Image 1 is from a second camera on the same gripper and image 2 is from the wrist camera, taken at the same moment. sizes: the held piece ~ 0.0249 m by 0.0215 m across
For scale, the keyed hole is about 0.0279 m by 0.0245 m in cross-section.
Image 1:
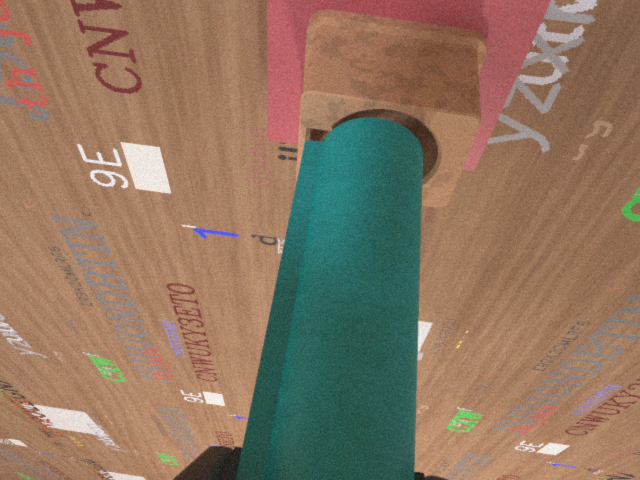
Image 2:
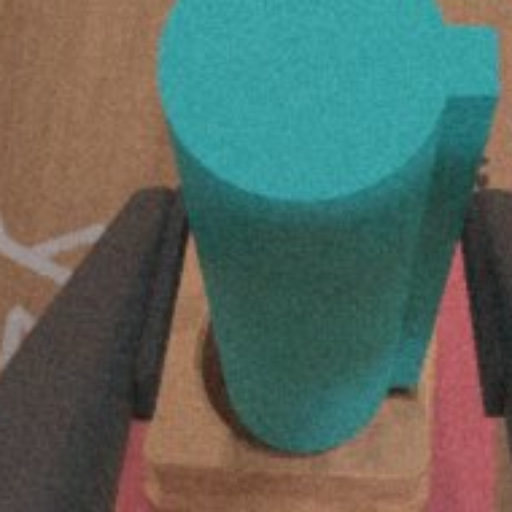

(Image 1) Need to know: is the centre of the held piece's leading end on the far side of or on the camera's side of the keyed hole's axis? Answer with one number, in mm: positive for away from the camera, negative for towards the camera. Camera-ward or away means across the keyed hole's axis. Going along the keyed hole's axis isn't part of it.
-2.0
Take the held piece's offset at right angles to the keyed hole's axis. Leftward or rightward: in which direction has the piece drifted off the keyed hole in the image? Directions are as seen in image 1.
Leftward
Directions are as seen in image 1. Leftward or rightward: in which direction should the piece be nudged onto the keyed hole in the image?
Rightward
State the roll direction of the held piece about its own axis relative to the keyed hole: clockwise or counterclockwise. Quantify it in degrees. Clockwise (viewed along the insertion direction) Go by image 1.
3° counterclockwise
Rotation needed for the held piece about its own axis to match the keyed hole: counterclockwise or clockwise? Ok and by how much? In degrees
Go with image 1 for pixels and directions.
3° clockwise
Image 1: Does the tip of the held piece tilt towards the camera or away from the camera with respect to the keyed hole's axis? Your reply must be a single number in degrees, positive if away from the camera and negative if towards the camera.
0
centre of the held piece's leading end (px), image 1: [371, 156]
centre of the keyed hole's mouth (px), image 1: [380, 156]
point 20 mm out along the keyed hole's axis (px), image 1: [373, 229]
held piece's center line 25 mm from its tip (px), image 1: [361, 253]
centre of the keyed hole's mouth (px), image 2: [294, 354]
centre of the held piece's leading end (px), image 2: [308, 365]
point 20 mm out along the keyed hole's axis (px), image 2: [293, 315]
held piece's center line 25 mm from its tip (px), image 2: [308, 316]
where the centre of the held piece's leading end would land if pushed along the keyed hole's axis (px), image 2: [308, 369]
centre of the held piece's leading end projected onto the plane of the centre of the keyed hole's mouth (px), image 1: [372, 148]
